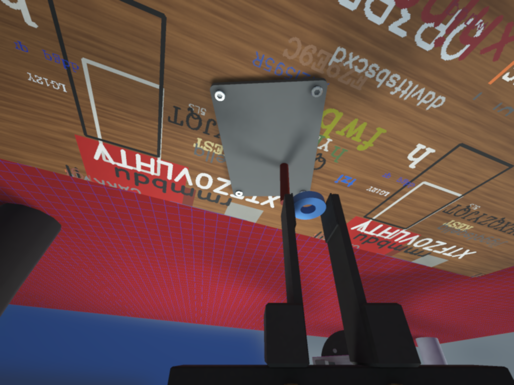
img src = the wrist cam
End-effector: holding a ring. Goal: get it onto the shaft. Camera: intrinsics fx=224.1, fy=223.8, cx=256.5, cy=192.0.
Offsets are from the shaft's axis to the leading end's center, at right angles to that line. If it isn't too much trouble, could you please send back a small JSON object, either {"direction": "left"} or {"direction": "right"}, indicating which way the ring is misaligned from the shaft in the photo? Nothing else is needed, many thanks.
{"direction": "right"}
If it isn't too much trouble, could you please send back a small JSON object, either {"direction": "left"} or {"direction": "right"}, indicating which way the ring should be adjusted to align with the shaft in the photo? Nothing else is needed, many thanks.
{"direction": "left"}
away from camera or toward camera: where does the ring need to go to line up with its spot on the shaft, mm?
away from camera, 11.6 mm
